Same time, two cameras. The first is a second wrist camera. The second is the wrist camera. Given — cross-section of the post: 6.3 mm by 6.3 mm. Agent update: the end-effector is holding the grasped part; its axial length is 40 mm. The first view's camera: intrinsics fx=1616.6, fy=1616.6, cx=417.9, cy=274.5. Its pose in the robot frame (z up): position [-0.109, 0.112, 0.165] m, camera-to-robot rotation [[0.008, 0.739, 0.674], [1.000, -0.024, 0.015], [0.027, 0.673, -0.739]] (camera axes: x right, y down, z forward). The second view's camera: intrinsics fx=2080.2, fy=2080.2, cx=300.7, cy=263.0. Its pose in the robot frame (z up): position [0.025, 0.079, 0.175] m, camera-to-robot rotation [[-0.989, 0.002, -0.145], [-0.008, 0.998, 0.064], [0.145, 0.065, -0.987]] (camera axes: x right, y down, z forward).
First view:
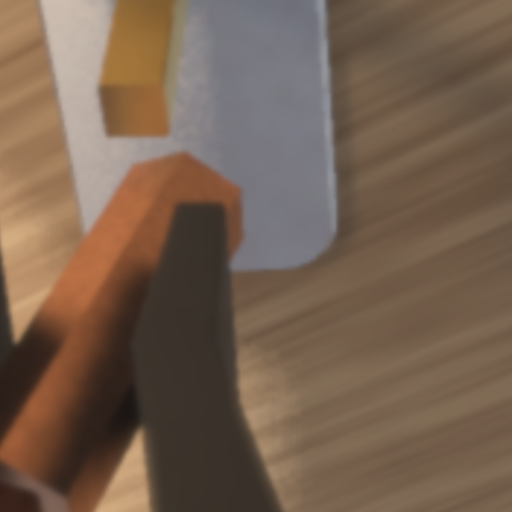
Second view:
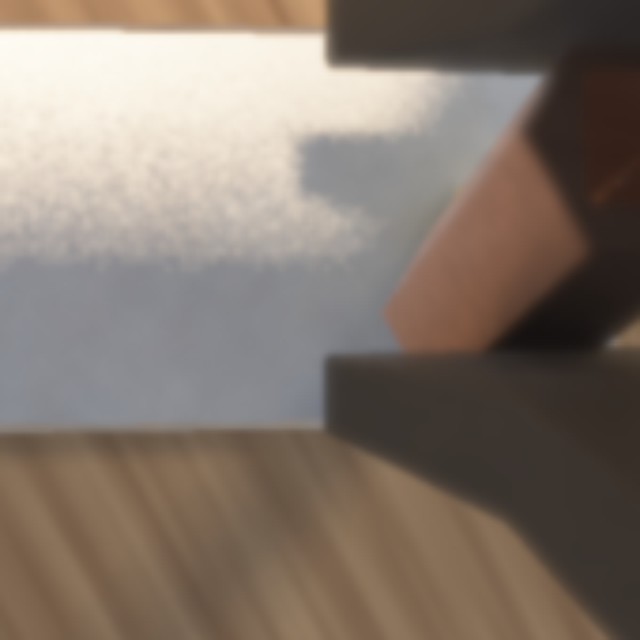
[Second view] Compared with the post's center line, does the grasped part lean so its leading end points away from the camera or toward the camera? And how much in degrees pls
away, 6°

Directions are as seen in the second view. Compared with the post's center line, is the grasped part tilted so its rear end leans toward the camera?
yes

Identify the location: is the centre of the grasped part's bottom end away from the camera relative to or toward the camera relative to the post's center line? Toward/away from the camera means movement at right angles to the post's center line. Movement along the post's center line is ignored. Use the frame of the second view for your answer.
toward

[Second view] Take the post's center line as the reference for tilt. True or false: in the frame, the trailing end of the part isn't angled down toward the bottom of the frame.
True

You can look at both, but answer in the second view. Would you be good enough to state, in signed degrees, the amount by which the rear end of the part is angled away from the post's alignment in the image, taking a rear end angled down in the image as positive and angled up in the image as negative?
-17°

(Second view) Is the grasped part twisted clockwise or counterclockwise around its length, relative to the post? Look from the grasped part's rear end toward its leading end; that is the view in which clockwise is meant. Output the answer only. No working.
clockwise

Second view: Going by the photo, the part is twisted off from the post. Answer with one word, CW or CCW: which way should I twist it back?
CCW
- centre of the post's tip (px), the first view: (134, 111)
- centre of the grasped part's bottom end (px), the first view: (189, 199)
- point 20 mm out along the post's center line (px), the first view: (110, 248)
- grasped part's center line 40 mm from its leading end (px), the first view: (8, 504)
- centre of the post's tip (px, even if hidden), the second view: (611, 248)
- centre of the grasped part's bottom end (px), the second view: (478, 317)
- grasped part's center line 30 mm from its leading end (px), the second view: (596, 195)
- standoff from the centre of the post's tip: 1.9 mm
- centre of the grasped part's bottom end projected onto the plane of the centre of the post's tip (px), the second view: (472, 315)
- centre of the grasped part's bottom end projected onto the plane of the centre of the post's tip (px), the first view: (191, 187)

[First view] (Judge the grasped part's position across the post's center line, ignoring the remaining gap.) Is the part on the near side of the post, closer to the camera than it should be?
No

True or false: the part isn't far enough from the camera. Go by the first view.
False

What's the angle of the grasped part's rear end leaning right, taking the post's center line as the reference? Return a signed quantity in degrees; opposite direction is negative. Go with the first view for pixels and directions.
-17

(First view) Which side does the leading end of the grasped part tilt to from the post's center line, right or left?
right
